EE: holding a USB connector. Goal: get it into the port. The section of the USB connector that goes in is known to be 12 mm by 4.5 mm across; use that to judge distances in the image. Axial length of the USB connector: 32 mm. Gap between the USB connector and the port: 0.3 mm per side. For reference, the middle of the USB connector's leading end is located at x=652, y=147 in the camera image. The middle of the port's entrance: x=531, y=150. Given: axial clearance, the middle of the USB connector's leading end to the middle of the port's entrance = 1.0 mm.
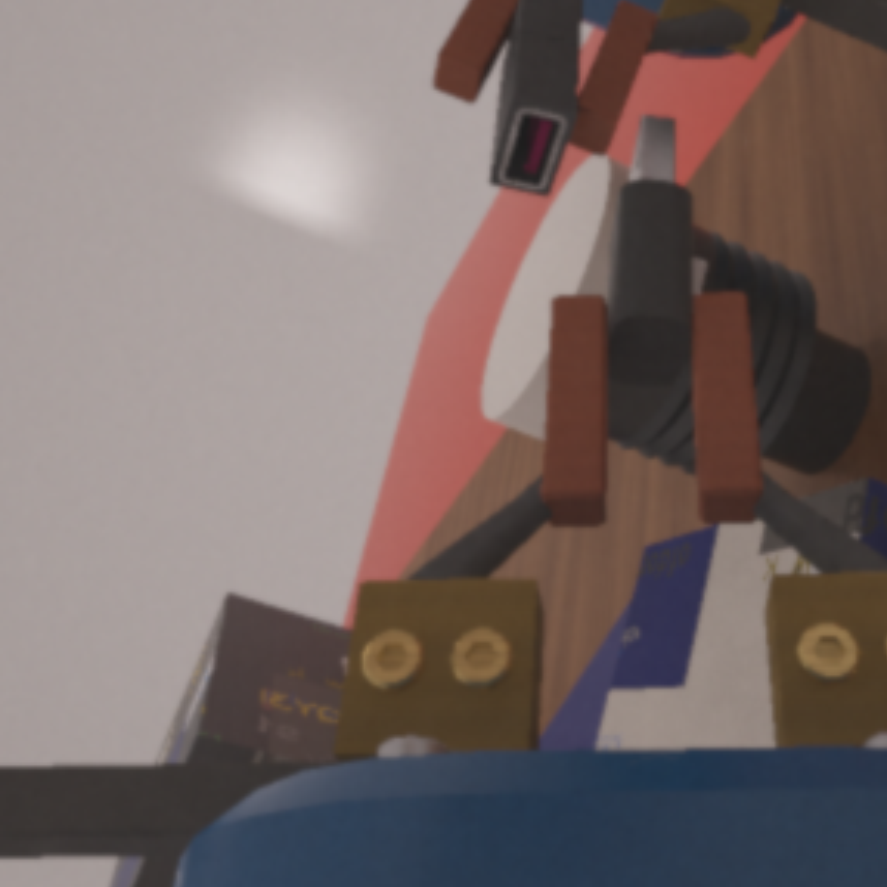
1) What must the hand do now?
Tilt the USB connector's back end 2 deg towards the camera, pivoting on its tip. Roll it 10 deg clockwise, as seen from its back end. Shift the USB connector 16 mm left and 2 mm away from the camera. Then guide it straight in.
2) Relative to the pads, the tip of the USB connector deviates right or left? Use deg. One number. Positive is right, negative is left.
2
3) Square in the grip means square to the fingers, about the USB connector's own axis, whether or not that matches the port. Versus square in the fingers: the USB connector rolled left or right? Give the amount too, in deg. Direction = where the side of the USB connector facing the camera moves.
Right, 8 deg
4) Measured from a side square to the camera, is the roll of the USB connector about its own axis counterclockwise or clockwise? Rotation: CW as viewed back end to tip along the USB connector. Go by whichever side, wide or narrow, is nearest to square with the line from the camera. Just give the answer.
Clockwise
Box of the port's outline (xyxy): [502, 111, 562, 186]
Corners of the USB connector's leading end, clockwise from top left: x=641, y=112, x=676, y=116, x=662, y=180, x=629, y=177
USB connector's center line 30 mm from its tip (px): x=647, y=335
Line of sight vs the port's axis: 44 deg
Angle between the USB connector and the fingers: 3 deg
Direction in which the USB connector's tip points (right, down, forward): [0.02, -0.84, 0.54]
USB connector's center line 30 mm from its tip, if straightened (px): x=653, y=330
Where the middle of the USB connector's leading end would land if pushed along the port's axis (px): x=651, y=142
